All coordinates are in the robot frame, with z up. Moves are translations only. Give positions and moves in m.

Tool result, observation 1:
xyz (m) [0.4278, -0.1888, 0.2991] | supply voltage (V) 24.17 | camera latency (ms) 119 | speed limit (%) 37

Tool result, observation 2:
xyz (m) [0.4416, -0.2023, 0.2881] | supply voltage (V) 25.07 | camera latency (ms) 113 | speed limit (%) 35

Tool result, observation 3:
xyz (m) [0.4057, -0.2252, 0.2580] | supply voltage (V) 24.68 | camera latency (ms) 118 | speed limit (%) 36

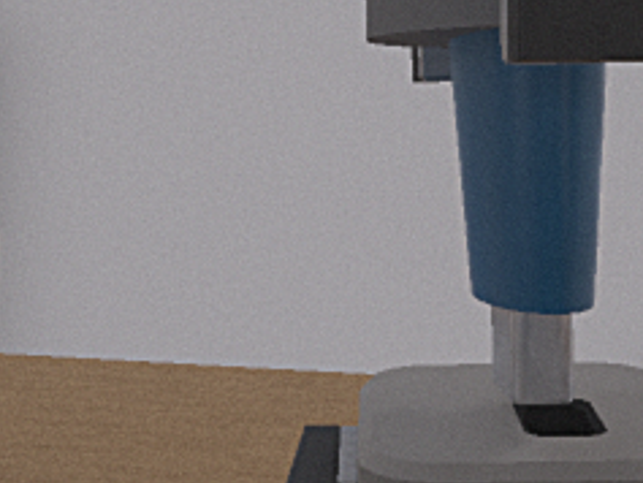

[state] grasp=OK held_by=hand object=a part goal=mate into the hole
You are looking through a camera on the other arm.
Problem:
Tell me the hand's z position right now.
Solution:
0.2580 m
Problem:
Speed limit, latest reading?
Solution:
36%
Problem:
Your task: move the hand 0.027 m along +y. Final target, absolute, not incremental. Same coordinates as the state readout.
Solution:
[0.4057, -0.1982, 0.2580]
